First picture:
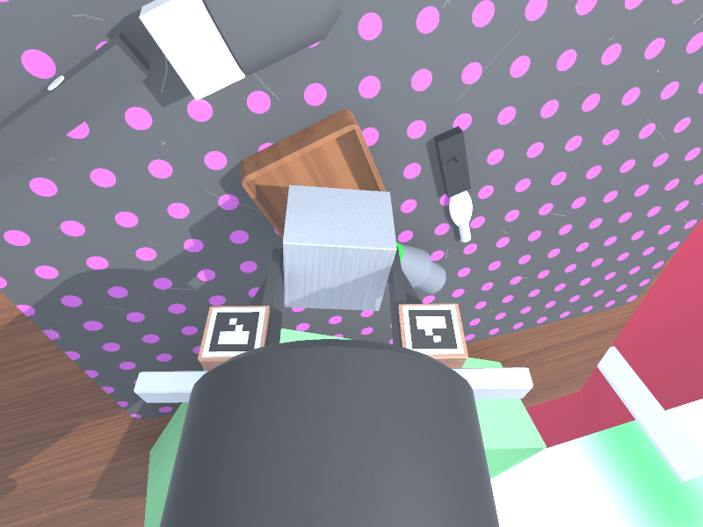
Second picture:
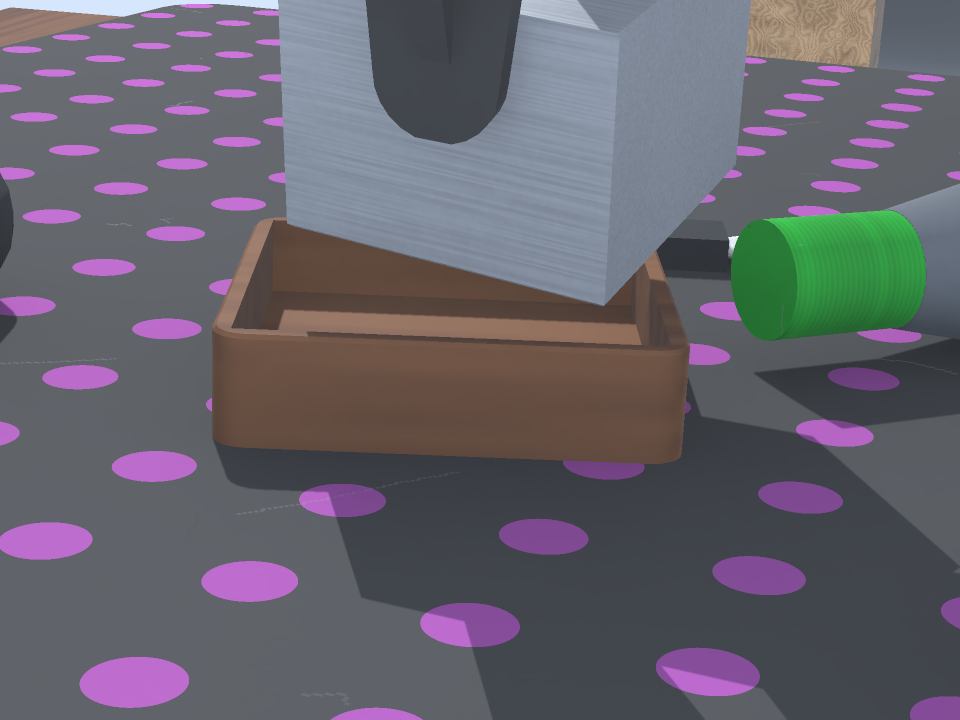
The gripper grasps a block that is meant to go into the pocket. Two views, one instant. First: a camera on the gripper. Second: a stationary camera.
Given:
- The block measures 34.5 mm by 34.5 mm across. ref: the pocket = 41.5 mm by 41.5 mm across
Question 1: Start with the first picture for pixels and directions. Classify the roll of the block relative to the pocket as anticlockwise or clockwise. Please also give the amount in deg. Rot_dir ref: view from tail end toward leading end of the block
Clockwise, 27°
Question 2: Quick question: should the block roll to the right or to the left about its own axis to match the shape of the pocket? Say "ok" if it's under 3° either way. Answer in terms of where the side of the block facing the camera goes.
Left
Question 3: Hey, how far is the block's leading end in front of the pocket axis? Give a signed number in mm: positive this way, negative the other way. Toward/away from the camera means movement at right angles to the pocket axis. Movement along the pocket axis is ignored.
-6
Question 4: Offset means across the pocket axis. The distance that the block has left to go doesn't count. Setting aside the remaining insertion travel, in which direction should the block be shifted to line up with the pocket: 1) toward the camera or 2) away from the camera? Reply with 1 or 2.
1
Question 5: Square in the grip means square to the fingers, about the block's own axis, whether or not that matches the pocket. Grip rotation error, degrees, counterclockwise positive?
-7°
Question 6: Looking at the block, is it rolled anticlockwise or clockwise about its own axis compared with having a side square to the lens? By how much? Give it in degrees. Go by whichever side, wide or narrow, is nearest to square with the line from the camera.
Clockwise, 5°
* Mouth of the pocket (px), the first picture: (323, 198)
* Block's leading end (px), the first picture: (336, 223)
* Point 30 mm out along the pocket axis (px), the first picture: (341, 253)
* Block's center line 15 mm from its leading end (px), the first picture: (336, 253)
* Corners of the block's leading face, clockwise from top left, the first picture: (289, 184), (389, 191), (374, 256), (289, 251)
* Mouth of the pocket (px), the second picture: (453, 277)
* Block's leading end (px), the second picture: (518, 196)
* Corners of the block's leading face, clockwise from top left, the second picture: (287, 226), (448, 103), (735, 167), (604, 308)
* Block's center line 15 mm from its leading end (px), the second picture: (522, 60)
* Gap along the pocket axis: 9 mm
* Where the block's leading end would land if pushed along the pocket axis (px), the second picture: (514, 278)
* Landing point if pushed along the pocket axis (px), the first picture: (331, 208)
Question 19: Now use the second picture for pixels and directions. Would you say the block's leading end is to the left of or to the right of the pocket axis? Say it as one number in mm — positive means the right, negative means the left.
6
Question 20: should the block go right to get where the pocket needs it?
no
